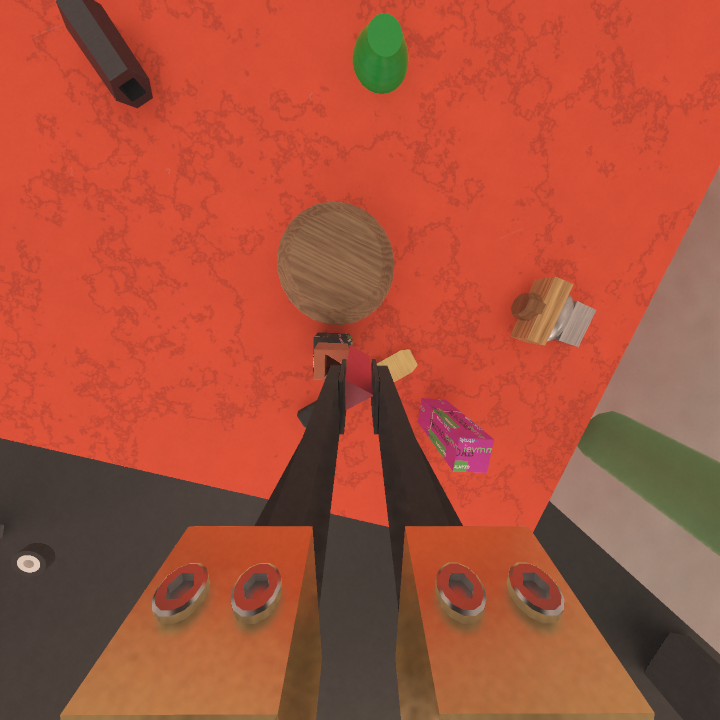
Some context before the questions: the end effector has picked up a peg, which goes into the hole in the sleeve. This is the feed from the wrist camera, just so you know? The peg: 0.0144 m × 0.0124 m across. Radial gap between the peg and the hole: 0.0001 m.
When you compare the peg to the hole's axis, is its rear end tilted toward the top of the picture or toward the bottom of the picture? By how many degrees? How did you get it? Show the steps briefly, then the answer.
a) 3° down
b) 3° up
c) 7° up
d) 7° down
Leading end at [356, 355]
50 mm back along its center line: [355, 387]
If it were straight, that would be at [364, 374]
The difference has a component of 13.2 px toward the bottom of the picture
At about 2.14 px/mm, that's 13.2 / 2.14 = 6.2 mm
Its rear end leans asin(6.2 / 50) = 7° that way, so its leading end points toward the top of the picture
=> d
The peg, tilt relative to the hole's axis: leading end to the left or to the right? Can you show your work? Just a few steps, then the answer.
Leading end at [356, 355]
50 mm back along its center line: [355, 387]
If it were straight, that would be at [364, 374]
The difference has a component of 9.1 px to the left
At about 2.21 px/mm, that's 9.1 / 2.21 = 4.1 mm
Its rear end leans asin(4.1 / 50) = 5° that way, so its leading end points to the right
=> Right
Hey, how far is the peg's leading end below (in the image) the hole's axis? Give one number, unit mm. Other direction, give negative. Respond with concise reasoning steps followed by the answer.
Leading end at [356, 355], hole at [331, 365]
Gap along the axis ≈ 1.3 mm
Pushed straight in, it lands at [356, 355]
Its miss has a component of 9.7 px toward the top of the picture
Scale that way ≈ 1.53 px/mm
Offset = 9.7 / 1.53 = 6.3 mm
=> -6.3
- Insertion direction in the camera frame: [-0.09, -0.19, 0.98]
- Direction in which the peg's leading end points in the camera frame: [0.00, -0.31, 0.95]
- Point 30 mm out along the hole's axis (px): [330, 377]
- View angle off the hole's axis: 12°
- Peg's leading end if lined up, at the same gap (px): [331, 365]
